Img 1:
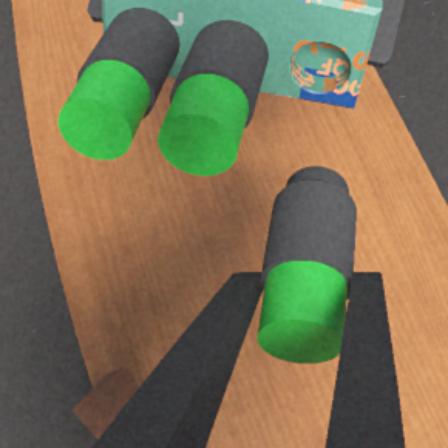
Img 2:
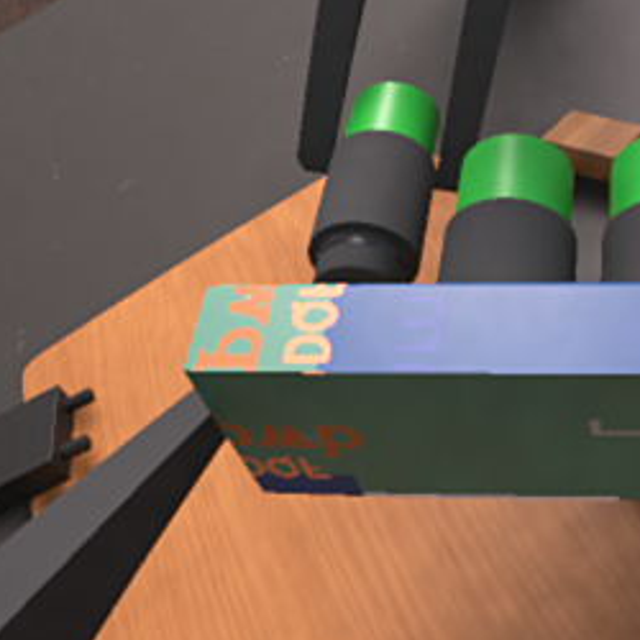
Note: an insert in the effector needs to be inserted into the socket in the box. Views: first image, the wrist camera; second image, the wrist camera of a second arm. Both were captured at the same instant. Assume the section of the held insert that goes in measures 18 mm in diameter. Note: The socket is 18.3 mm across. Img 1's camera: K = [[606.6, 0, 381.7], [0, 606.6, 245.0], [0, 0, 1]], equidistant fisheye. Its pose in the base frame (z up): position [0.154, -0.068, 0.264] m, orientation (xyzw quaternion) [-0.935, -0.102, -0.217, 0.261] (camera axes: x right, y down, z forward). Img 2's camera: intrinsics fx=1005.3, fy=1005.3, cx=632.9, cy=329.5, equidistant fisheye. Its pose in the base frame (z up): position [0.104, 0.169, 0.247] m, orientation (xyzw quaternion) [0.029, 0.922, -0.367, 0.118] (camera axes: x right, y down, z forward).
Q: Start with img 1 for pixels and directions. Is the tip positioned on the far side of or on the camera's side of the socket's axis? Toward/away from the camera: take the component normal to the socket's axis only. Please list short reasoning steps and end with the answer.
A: Img 1: tip at [317, 187], socket at [320, 68]
Img 2: tip at [356, 294], socket at [331, 367]
Let g be the gap along the axis, d the offset away from img 1's camera, and s the offset to the right in img 1
s ≈ 4.0 mm
In img 1 it looks 33.5 mm out along the axis: 0.57 g + 0.82 d - 0.02 s = 33.5
In img 2 it looks 14.8 mm out along the axis: 0.85 g - 0.5 d - 0.15 s = 14.8
Solving: g = 30.0 mm, d = 20.1 mm
Answer: Far side
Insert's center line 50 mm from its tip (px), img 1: [300, 340]
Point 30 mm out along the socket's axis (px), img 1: [310, 132]
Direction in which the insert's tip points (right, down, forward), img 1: [0.01, -0.77, 0.64]
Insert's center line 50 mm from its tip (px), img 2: [395, 118]
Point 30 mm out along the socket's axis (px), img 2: [361, 226]
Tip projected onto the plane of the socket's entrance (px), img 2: [331, 428]
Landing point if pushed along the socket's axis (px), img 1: [325, 121]

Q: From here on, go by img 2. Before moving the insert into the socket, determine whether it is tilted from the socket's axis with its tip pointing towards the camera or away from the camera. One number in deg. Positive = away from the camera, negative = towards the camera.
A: 0

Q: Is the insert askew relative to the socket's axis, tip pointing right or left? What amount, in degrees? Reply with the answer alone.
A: 0 degrees

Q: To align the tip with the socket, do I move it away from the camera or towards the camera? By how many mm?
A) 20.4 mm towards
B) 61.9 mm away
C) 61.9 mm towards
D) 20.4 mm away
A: A

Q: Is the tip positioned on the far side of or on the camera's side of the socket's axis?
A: Far side
